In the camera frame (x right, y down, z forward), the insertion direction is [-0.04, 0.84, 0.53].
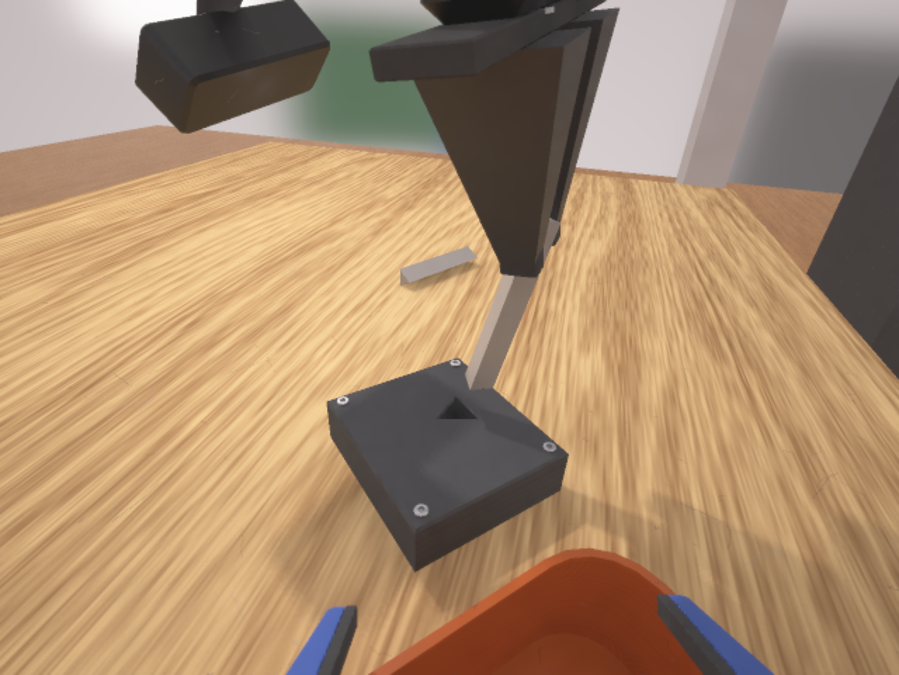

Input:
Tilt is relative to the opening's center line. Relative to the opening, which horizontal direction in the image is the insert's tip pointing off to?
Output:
Left
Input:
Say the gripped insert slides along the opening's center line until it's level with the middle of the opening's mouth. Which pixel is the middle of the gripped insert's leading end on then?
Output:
(473, 406)
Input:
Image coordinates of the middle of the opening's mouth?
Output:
(457, 410)
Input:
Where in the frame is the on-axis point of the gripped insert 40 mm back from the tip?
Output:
(510, 297)
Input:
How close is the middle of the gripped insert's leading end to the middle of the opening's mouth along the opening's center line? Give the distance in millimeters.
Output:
11.6 mm
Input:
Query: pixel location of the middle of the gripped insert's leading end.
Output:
(475, 385)
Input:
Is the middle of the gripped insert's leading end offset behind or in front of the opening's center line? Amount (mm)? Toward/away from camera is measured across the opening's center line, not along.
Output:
behind, 3.1 mm
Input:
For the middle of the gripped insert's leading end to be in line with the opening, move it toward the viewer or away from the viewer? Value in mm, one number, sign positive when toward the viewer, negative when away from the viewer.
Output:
3.1
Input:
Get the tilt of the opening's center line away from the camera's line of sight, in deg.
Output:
50 degrees
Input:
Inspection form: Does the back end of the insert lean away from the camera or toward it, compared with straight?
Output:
The back end leans 10° away from the camera.
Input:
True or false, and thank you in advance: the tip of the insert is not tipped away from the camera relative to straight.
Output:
True
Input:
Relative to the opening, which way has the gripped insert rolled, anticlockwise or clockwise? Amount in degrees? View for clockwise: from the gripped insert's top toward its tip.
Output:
anticlockwise, 33 degrees
